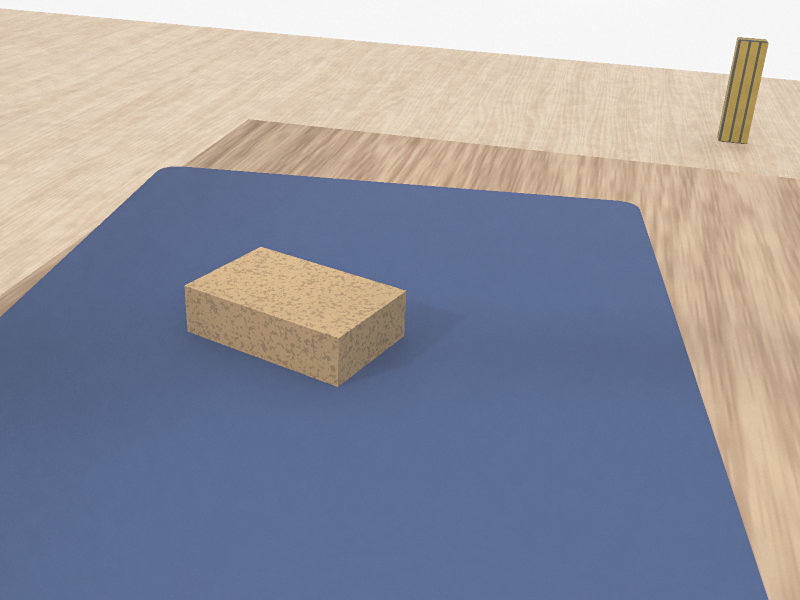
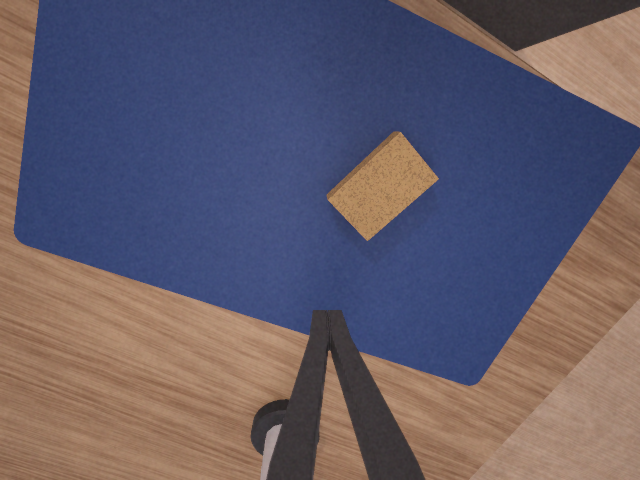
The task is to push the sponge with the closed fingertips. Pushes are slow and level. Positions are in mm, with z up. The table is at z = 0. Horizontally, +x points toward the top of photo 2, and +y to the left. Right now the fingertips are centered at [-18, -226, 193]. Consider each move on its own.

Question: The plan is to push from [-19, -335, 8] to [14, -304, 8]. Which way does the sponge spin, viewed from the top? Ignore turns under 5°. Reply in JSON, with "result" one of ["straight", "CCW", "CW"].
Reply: {"result": "CCW"}

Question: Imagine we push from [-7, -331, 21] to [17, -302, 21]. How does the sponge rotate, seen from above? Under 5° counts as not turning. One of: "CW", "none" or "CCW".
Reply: CCW

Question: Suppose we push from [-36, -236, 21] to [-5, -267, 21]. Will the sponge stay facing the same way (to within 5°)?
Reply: Yes.

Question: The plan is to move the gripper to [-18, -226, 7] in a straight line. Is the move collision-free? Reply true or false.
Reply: true

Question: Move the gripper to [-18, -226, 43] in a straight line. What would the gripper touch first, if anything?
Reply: Nothing
